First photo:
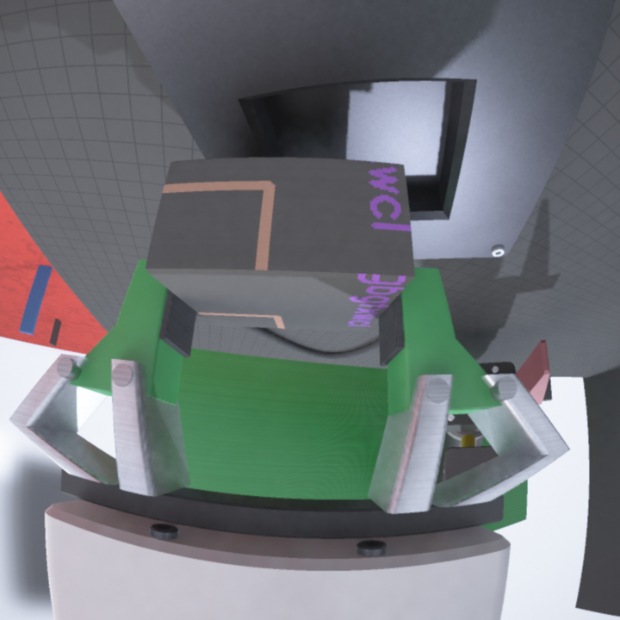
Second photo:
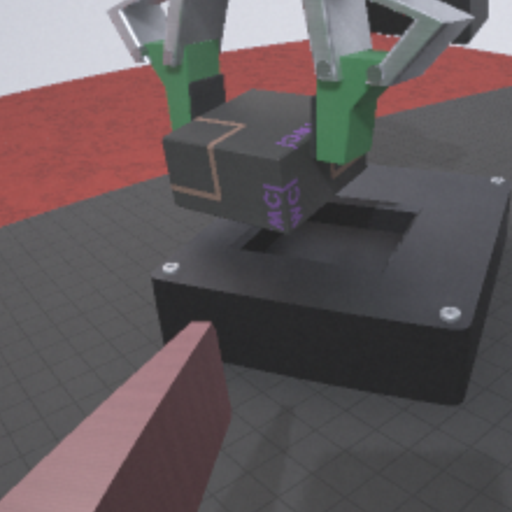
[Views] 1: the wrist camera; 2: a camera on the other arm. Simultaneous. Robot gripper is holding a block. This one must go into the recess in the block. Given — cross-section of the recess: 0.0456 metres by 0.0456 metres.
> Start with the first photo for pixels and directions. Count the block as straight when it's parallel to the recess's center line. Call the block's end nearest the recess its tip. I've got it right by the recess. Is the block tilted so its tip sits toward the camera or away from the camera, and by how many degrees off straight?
Tip toward the camera, 8°

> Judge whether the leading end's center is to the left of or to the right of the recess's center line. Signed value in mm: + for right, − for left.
-18.6

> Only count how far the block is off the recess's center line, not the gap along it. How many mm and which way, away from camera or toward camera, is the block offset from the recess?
5.6 mm away from the camera.

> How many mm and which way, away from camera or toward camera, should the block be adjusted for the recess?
5.6 mm toward the camera.

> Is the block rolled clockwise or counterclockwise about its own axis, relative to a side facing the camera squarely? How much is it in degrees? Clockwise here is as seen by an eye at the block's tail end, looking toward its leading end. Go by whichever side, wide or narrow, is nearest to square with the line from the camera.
5° counterclockwise

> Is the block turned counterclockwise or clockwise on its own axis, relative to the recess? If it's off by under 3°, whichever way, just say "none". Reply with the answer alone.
clockwise

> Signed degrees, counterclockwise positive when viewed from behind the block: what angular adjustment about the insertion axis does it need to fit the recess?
+12
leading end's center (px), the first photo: (289, 214)
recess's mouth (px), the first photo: (365, 165)
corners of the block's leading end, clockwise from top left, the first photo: (175, 161), (399, 163), (365, 253), (222, 249)
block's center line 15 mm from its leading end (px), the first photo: (286, 271)
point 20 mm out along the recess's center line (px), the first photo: (371, 229)
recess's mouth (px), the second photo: (332, 225)
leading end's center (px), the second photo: (272, 187)
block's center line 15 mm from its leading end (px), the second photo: (266, 144)
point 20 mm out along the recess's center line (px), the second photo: (331, 166)
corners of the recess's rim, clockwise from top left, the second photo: (236, 245), (295, 193), (417, 207), (380, 266)
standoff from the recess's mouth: 11.8 mm
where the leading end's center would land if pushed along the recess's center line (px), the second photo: (274, 221)
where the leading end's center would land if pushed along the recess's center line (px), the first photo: (292, 179)

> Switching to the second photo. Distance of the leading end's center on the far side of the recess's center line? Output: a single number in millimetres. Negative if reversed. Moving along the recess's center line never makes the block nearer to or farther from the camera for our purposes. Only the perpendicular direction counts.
5.2

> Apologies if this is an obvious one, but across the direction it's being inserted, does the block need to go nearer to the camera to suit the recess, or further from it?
nearer
